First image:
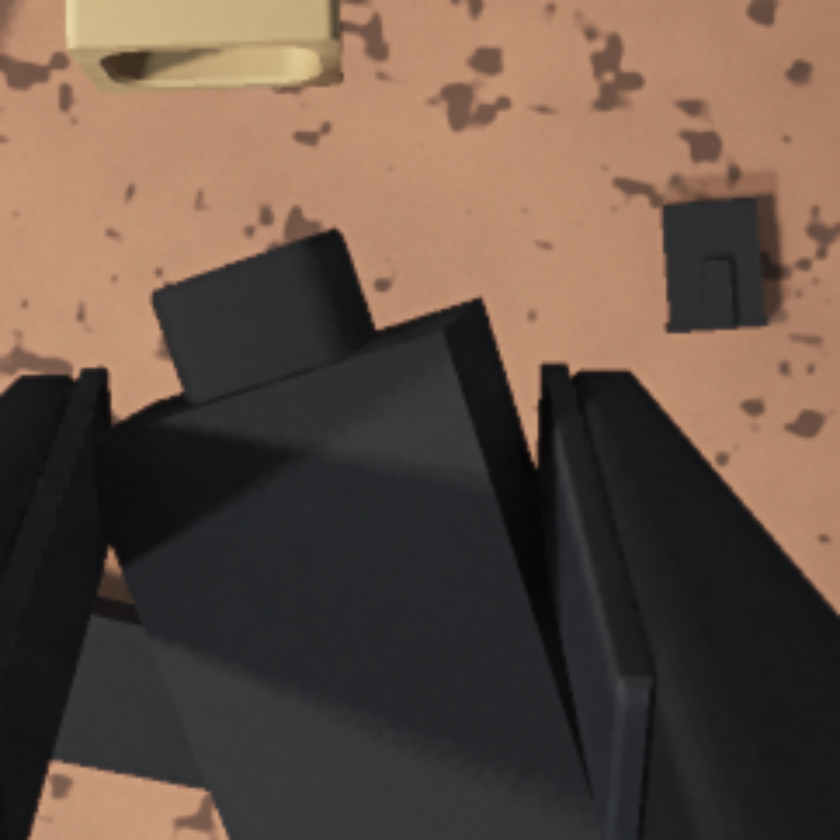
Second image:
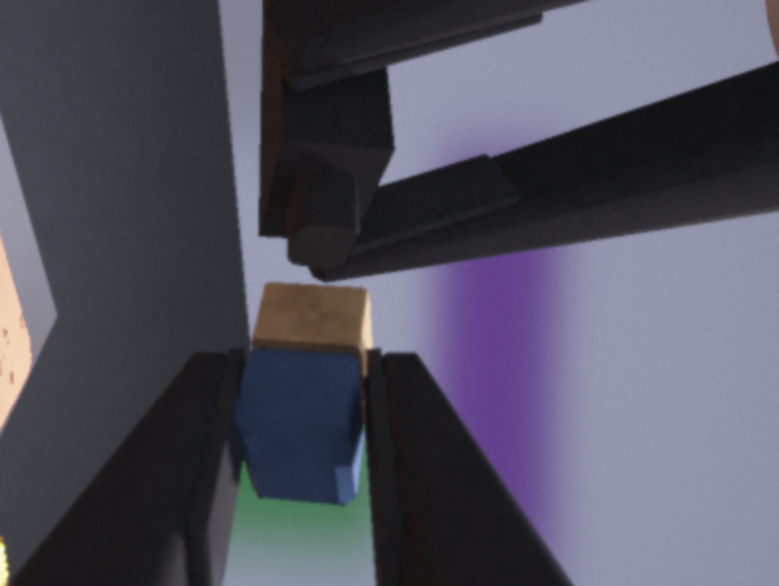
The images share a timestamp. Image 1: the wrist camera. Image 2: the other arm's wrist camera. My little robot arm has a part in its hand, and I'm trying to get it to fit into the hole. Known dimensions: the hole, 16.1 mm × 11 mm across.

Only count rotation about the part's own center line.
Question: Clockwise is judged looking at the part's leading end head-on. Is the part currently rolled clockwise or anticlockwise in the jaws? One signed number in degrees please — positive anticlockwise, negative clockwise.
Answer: -15
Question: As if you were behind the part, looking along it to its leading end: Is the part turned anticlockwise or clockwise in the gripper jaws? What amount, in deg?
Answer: anticlockwise, 15°
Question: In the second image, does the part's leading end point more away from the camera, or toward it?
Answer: toward
